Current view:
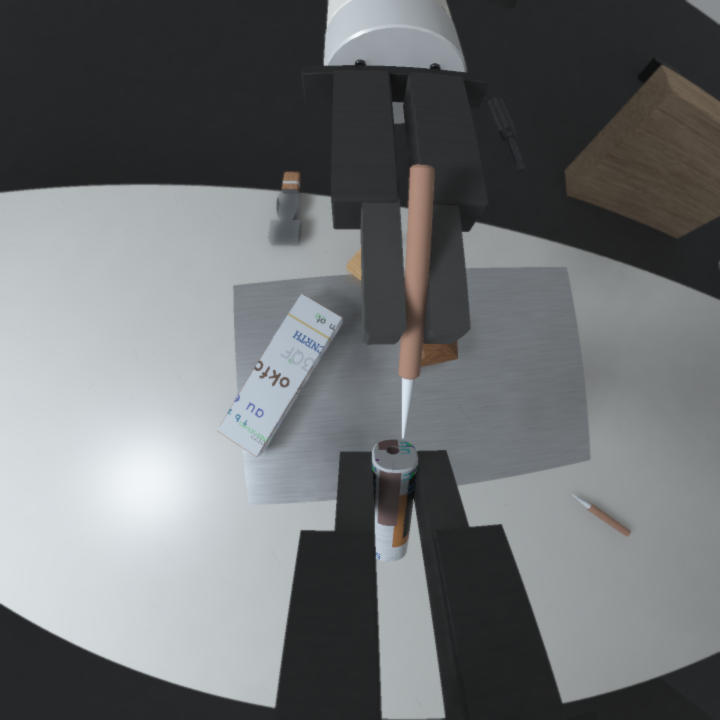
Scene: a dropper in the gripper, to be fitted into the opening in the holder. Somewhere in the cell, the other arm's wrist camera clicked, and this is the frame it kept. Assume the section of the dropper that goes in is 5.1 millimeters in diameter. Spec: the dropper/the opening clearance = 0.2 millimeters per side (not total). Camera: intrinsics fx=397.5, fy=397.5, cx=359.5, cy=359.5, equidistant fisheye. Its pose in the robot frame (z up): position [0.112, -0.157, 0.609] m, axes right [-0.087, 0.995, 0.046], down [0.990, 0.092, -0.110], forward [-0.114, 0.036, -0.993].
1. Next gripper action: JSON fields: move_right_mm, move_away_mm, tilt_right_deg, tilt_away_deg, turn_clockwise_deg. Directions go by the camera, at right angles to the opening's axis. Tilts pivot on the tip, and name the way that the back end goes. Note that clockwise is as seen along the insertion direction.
{"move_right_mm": -3.8, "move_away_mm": 2.0, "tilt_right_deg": -1, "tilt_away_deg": -3, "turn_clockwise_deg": 0}
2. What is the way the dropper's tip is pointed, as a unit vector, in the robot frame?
[0.87, 0.07, -0.48]
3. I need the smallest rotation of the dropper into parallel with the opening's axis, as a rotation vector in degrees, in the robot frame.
[1, 3, 2]
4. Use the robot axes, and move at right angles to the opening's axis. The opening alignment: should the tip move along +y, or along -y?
-y
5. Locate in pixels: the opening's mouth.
[392, 450]
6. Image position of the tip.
[403, 437]
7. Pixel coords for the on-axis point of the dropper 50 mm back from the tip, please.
[413, 316]
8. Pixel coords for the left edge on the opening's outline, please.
[386, 449]
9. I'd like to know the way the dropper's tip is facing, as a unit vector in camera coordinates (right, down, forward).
[-0.03, 0.92, 0.38]
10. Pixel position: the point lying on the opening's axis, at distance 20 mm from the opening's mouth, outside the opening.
[395, 410]
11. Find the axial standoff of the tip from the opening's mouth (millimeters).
8 mm
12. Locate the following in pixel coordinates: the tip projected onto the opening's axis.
[393, 434]
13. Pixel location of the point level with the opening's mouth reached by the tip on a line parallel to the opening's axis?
[401, 453]
